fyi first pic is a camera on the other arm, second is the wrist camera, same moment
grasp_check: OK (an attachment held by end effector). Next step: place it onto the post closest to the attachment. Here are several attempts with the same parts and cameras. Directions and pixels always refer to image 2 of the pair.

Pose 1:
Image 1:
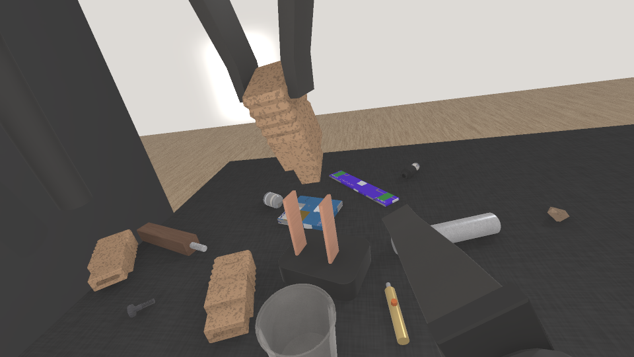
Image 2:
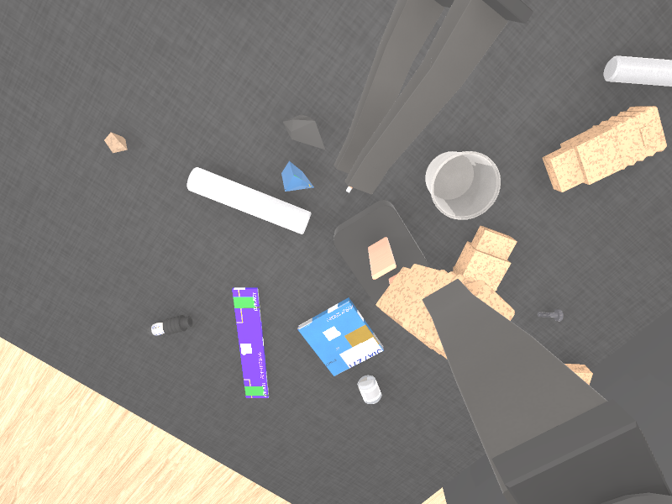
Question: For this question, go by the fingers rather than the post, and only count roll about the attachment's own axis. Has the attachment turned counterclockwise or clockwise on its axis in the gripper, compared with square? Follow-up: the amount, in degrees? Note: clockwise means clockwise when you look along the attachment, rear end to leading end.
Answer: 15.5° counterclockwise
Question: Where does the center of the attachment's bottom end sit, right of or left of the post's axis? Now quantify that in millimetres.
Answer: 5.7 mm right
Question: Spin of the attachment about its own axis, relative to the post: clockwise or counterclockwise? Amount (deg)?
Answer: 15.5° counterclockwise
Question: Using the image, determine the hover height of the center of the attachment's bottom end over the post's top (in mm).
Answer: 33.4

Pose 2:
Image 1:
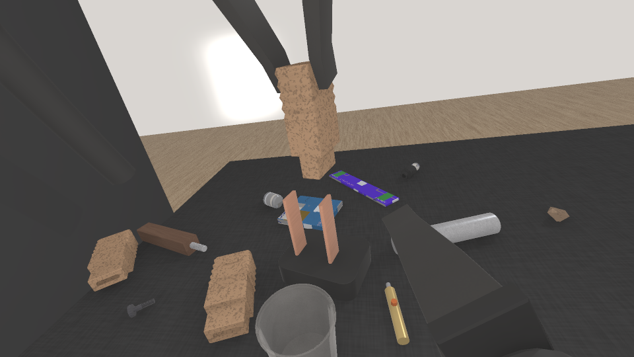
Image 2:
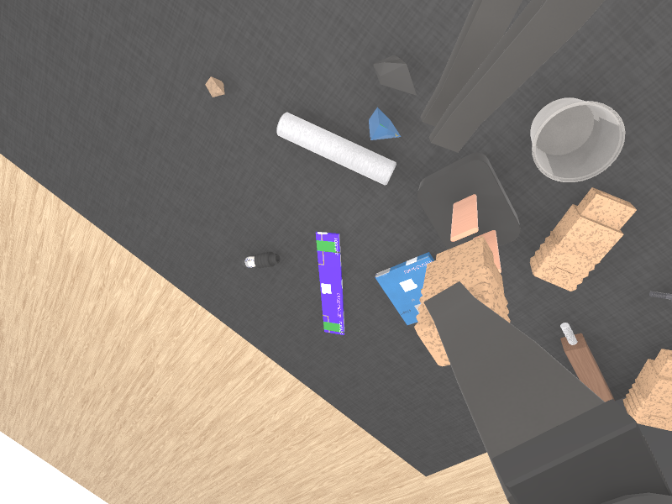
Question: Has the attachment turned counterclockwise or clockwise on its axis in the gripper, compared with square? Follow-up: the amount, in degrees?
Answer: 0.2° counterclockwise
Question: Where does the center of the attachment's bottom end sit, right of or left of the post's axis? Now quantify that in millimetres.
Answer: 0.2 mm right
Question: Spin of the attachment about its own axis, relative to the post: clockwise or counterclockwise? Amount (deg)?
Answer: 0.0°
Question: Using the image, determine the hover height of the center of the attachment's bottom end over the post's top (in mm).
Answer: 29.4

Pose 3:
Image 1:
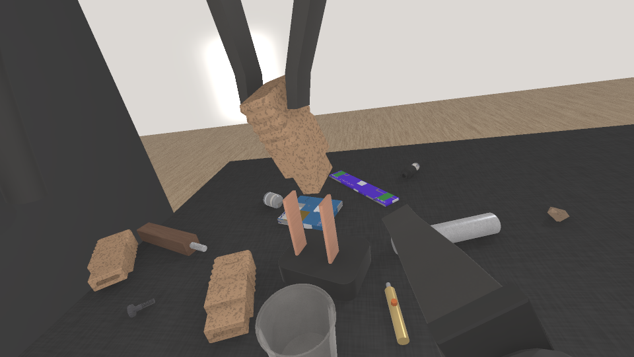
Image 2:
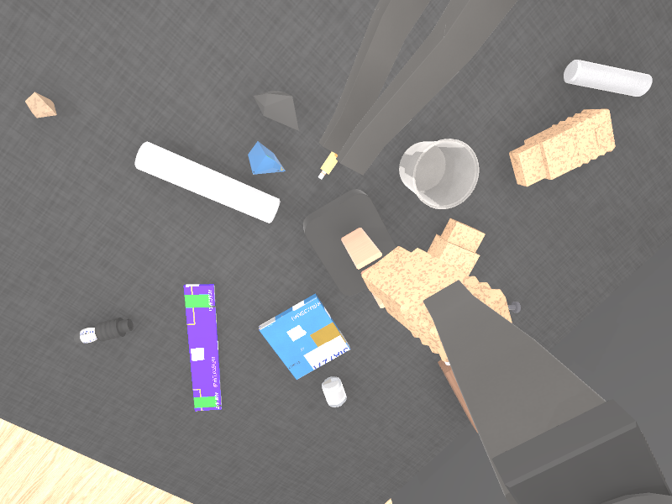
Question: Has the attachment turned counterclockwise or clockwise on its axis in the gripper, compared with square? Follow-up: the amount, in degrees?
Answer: 1.1° clockwise
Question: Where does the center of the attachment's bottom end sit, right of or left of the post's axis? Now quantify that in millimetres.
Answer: 4.8 mm right
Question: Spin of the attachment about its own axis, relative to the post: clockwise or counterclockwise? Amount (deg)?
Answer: 0.3° clockwise
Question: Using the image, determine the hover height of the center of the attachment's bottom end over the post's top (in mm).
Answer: 22.5

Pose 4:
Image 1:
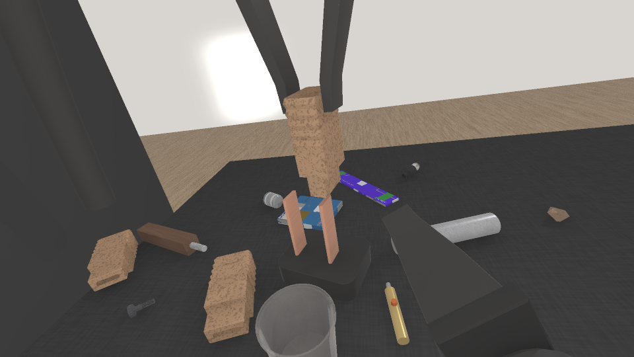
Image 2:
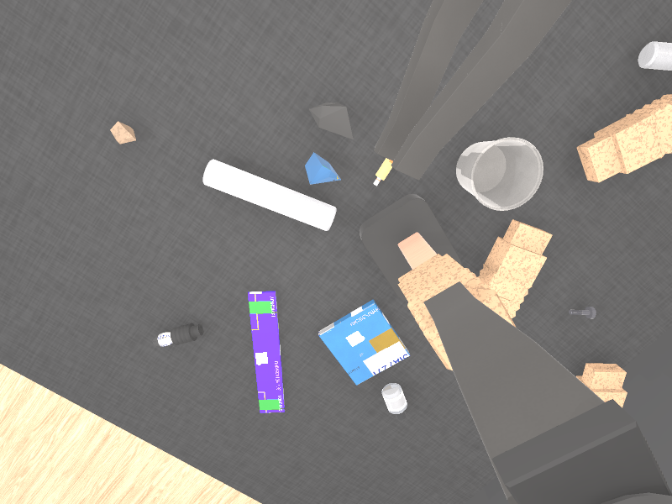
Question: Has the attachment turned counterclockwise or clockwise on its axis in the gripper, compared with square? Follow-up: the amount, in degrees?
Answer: 0.0°
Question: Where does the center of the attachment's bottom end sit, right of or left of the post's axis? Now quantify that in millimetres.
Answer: 5.0 mm left
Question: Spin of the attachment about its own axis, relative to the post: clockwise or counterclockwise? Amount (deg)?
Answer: 0.0°
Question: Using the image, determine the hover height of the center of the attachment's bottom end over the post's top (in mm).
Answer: 9.5
